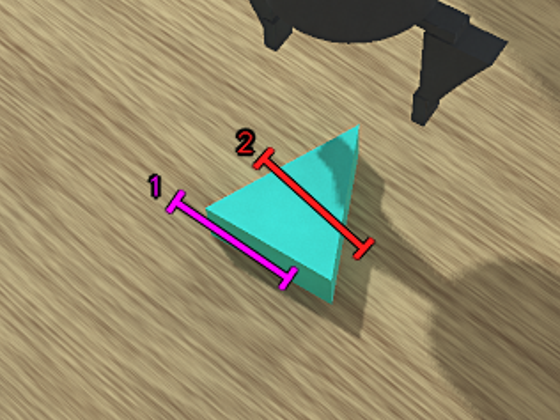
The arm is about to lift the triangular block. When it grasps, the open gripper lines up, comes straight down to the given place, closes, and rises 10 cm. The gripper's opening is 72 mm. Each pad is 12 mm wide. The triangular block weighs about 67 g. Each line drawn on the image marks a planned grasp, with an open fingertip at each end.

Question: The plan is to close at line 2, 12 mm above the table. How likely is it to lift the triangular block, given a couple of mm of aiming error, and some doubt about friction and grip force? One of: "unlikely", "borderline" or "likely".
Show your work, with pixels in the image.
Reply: Open fingertips: (263, 158) and (363, 248)
Way in: clear.
The fingers overlap it by 13 mm from their tips.
Width at the pads: 45 mm
Once gripped, the pads press on it about 25° from head-on.
Weight: about 67 g
Center of mass: (300, 215), 10 mm horizontally from the middle of where it's gripped
The pads can hold that.
Answer: likely
